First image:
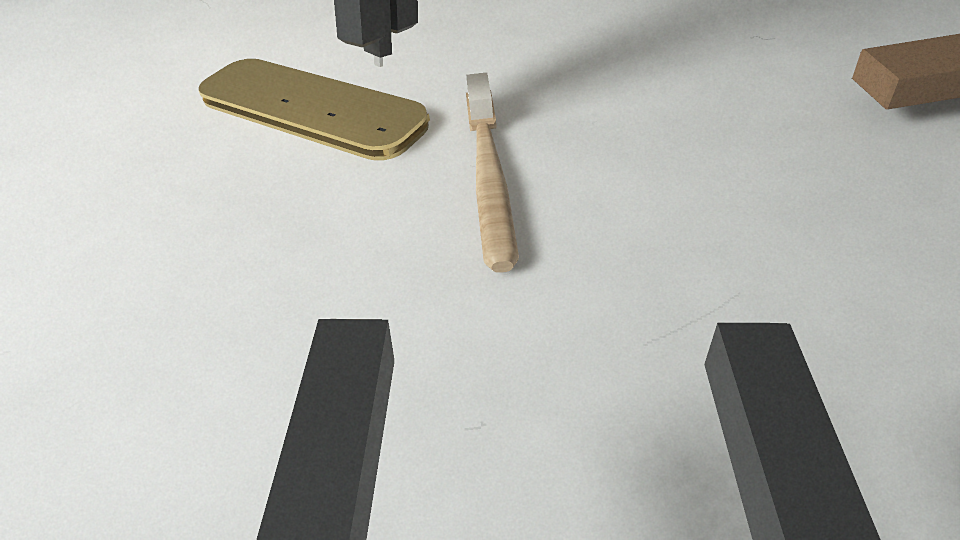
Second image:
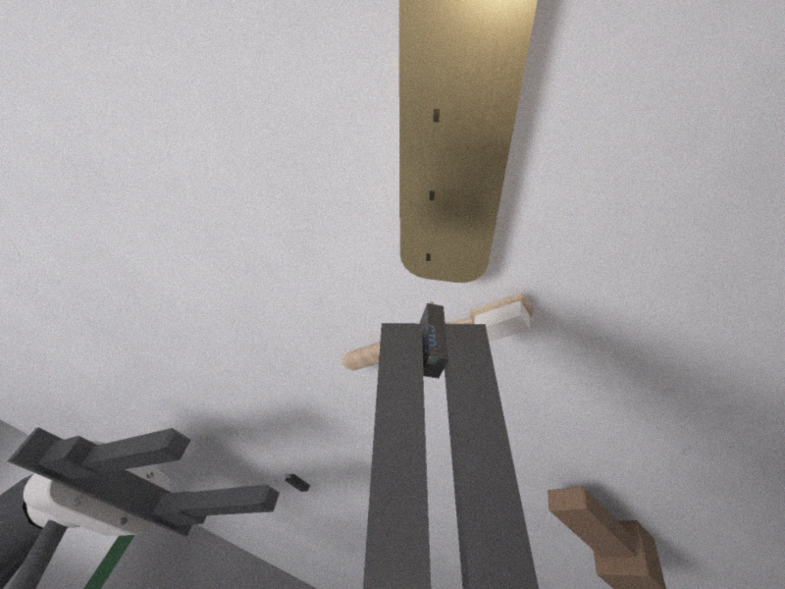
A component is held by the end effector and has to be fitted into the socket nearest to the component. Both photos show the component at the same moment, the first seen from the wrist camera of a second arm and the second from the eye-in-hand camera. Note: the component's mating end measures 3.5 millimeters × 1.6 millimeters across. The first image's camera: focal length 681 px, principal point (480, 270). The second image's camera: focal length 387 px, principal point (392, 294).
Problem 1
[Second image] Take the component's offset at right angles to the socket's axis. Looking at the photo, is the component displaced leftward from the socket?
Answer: No
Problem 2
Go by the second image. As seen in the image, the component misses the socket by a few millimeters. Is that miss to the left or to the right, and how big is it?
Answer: To the right, 4.9 mm
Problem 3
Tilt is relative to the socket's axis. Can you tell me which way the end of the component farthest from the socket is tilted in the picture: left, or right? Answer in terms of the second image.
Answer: Right
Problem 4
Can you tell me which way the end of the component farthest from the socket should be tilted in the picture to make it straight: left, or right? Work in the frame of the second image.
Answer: Left
